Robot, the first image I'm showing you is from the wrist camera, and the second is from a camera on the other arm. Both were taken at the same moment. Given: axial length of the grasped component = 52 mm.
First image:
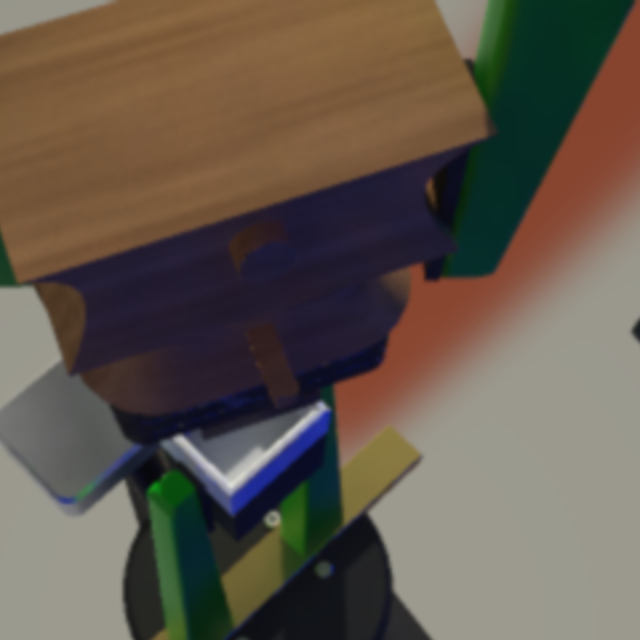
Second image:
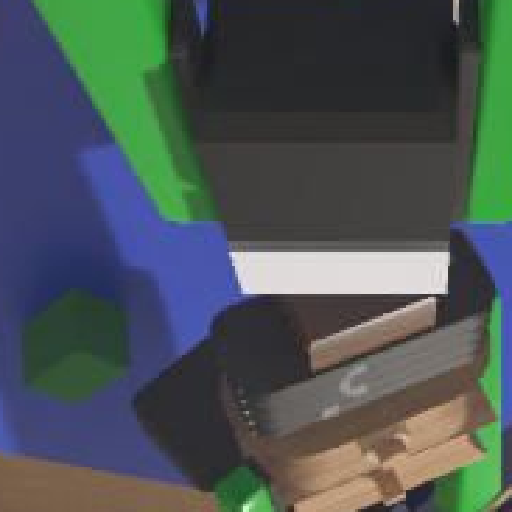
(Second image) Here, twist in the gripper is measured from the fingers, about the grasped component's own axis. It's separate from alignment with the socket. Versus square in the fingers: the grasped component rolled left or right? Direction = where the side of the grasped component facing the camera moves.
left

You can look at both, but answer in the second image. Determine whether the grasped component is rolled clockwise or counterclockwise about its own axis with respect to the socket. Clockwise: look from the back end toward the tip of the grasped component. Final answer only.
clockwise

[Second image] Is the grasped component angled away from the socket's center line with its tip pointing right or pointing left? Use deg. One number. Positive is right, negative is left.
2

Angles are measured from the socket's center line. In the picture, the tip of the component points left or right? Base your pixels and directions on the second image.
right

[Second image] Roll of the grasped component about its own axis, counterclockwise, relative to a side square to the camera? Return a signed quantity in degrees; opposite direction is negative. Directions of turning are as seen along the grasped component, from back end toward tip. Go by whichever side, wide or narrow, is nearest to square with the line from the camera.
-21

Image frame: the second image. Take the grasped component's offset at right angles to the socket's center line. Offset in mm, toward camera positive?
-1.8 mm

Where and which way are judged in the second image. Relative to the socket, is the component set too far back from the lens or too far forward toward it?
Too far back from the lens, 1.8 mm.
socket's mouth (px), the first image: (243, 417)
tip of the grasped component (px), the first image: (247, 385)
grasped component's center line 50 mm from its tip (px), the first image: (219, 110)
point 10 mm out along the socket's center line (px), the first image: (240, 386)
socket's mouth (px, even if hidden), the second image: (346, 228)
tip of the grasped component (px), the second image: (353, 280)
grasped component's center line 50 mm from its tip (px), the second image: (361, 440)
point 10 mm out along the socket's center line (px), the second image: (351, 281)
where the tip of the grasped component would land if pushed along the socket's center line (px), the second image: (346, 215)
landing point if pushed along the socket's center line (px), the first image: (250, 423)
